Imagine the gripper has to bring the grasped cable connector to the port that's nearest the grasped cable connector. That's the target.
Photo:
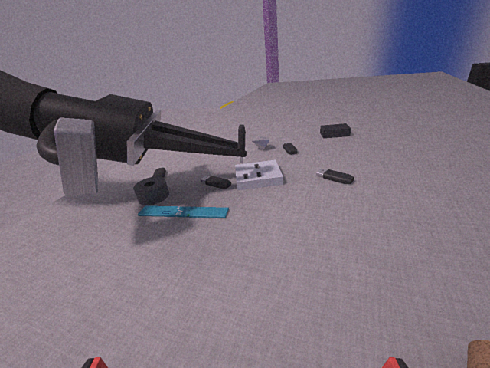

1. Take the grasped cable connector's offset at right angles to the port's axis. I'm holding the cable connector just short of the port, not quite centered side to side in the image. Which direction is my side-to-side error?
Leftward.

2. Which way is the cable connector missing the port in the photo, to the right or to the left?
It's missing it to the left.

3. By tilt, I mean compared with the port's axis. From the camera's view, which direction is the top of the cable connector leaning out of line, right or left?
Right

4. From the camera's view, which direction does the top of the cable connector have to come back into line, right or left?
Left

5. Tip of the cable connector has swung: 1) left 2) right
1
